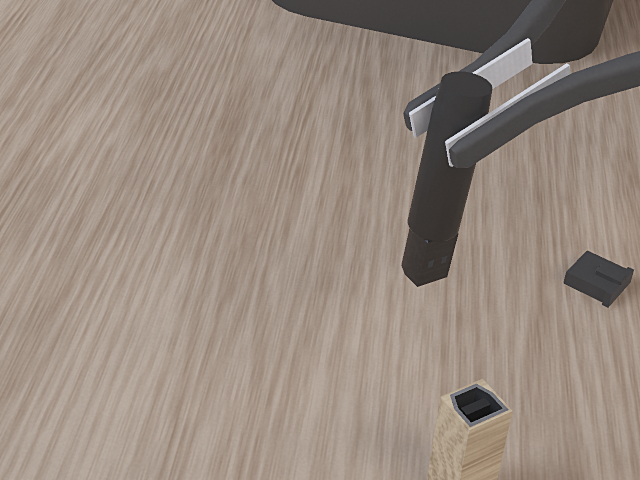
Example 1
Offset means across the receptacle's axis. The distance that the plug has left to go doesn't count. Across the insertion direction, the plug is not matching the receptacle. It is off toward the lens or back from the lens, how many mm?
Back from the lens, 11 mm.
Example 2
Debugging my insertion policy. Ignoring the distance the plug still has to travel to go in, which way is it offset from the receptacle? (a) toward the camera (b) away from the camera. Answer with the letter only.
b
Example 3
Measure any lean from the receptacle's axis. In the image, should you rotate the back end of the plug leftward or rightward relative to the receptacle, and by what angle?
Leftward, 5°
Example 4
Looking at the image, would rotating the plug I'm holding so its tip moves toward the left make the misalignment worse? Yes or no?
Yes
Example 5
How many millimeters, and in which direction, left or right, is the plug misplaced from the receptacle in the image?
16 mm, left
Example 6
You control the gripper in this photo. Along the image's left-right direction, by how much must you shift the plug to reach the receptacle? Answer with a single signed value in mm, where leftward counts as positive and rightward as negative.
-16 mm
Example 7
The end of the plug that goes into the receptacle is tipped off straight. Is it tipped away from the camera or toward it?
toward
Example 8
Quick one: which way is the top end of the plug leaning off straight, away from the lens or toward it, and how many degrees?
Away from the lens, 3°
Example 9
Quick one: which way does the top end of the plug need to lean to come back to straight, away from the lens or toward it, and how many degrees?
Toward the lens, 3°
